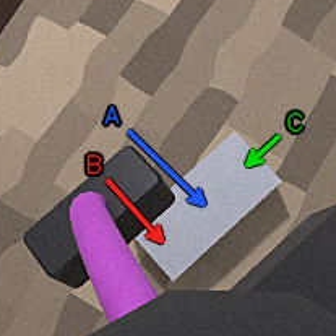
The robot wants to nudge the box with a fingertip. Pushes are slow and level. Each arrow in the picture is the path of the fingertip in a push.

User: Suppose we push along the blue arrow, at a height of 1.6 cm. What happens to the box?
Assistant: It slides along with almost no turn.
